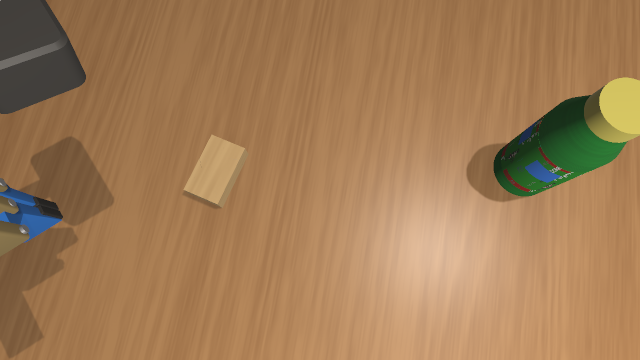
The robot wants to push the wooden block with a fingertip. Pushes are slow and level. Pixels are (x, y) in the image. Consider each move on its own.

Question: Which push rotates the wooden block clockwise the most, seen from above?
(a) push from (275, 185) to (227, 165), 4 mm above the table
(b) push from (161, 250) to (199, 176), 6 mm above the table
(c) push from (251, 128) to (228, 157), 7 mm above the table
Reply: (b)

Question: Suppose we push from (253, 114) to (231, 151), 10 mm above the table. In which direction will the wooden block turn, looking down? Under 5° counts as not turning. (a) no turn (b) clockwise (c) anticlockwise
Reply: a

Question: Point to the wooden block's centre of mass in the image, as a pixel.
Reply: (217, 171)

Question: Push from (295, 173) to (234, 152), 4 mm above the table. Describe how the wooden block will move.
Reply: It slides, and turns counterclockwise by about 35° (seen from above).

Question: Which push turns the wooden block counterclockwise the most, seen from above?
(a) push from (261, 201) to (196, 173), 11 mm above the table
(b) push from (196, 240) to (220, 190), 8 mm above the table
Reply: (b)

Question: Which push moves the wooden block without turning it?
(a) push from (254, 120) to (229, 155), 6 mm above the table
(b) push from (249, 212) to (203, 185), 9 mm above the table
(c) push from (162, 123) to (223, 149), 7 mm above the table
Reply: (a)

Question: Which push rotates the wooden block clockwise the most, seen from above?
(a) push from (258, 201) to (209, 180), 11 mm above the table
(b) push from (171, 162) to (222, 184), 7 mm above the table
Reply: (a)
